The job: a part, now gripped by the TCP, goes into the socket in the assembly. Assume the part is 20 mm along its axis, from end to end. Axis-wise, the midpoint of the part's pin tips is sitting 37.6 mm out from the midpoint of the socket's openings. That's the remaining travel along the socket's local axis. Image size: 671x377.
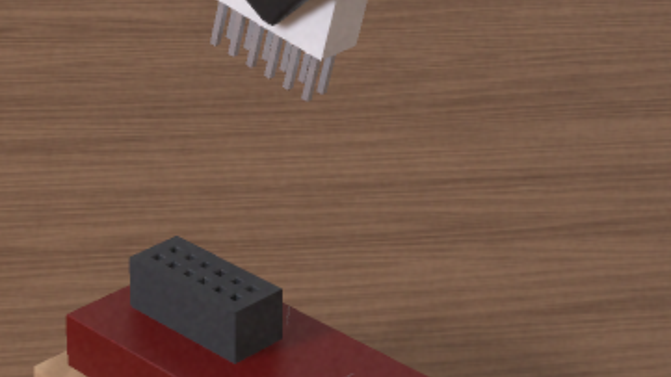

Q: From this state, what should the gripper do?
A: Swing the part's upper end 11° to the left and 7° away from the viewer, pivoting on its lower end. Turn it 6° clockwise, as seen from its upper end. Move the part 9.6 mm to the left and 7.1 mm away from the viewer. Then slide it straight in.

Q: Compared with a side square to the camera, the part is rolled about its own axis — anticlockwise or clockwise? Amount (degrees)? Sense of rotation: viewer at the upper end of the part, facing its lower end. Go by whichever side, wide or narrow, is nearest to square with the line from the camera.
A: clockwise, 34°

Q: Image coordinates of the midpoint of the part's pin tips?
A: [267, 67]

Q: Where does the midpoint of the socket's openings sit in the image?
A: [204, 272]

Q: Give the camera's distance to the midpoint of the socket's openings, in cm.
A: 28.6 cm

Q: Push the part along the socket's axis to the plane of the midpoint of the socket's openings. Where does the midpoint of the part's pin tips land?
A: [267, 295]
